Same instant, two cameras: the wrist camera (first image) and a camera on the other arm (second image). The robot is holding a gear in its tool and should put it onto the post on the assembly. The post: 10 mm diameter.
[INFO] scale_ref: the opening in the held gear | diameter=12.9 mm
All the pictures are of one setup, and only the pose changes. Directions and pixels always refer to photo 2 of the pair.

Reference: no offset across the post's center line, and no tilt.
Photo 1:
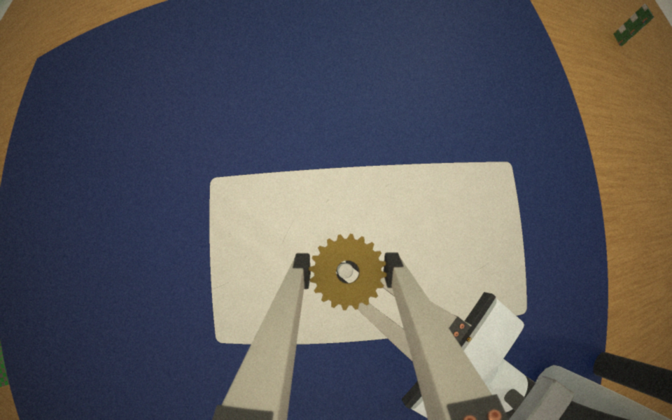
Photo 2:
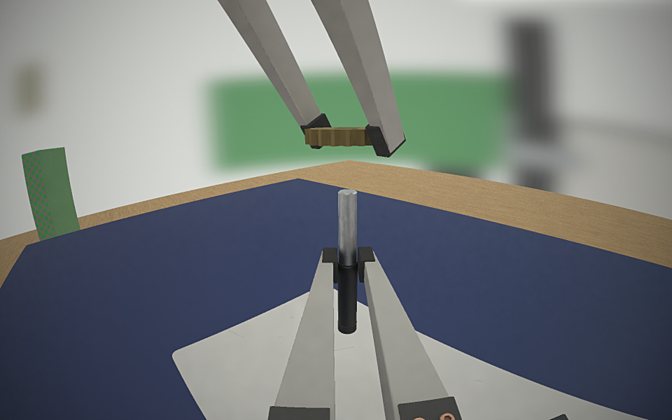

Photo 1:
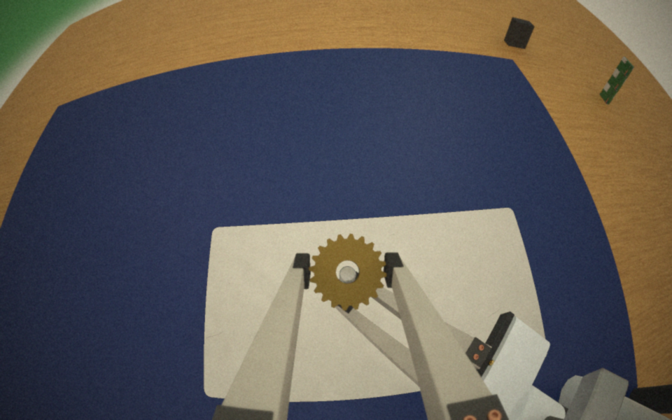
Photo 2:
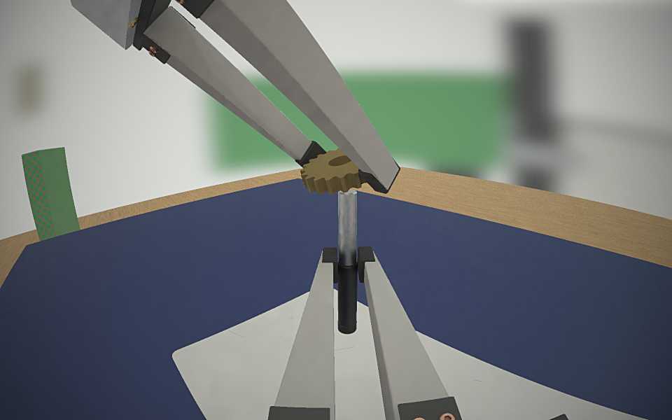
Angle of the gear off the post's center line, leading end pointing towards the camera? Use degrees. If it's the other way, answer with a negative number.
-13
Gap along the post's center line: 9.4 mm

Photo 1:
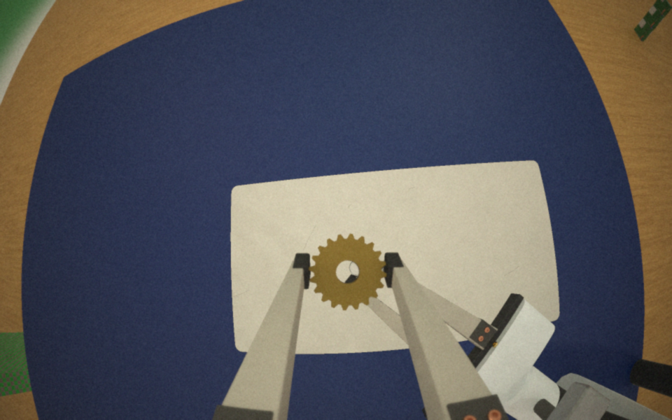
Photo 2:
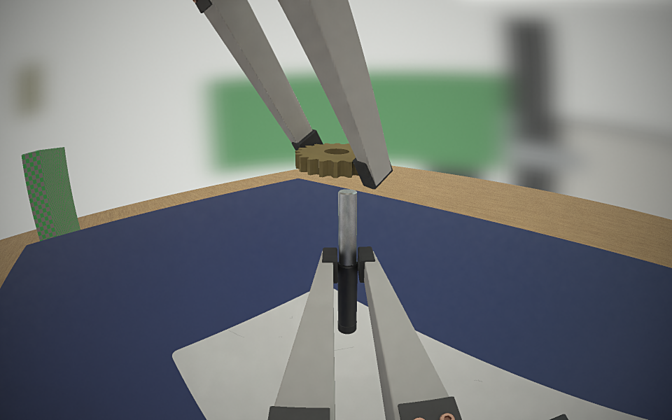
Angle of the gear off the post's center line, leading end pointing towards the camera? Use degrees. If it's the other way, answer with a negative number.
-7
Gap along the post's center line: 13.4 mm

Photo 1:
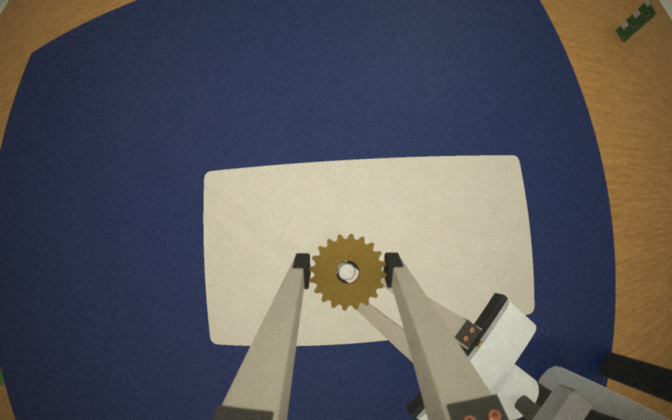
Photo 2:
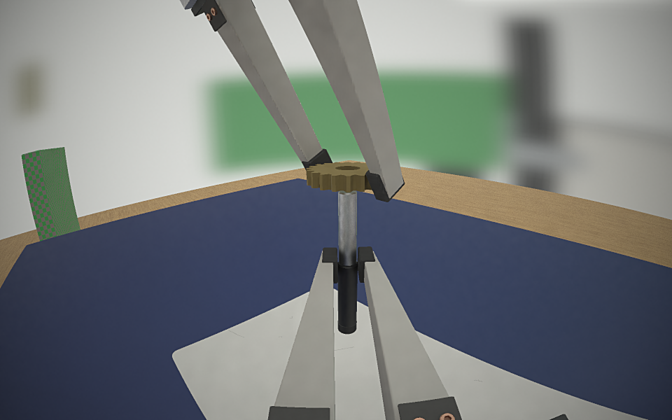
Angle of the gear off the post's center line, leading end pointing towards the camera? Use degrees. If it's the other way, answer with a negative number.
0
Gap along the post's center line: 4.7 mm

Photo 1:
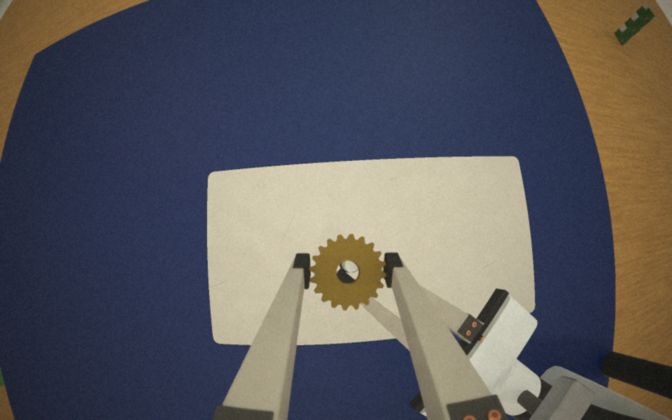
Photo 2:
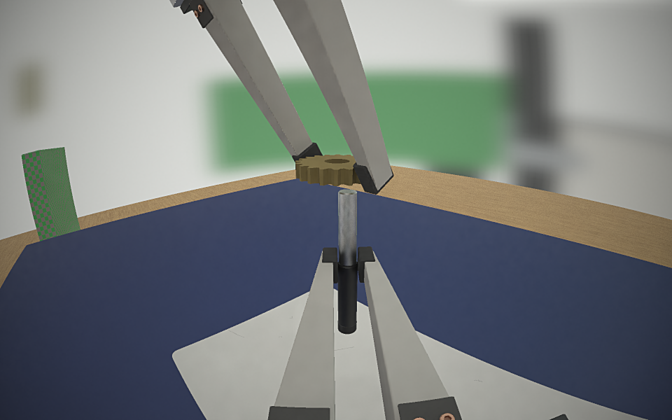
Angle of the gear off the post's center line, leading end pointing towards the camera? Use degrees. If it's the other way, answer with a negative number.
-3
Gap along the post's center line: 8.5 mm

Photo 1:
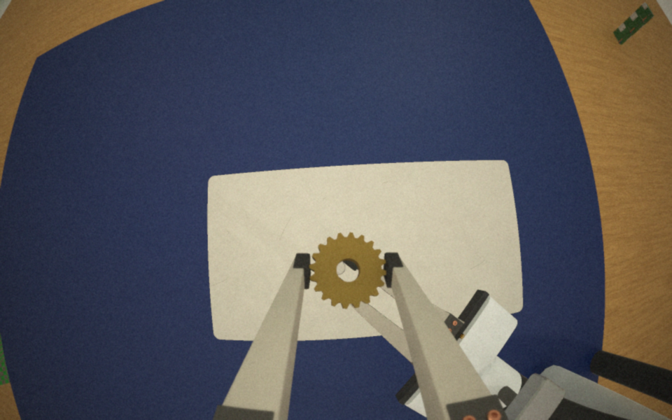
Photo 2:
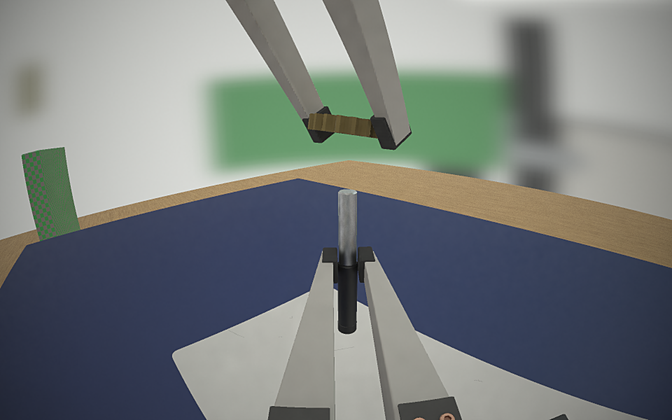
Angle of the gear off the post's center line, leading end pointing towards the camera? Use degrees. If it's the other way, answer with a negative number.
3
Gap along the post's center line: 29.5 mm
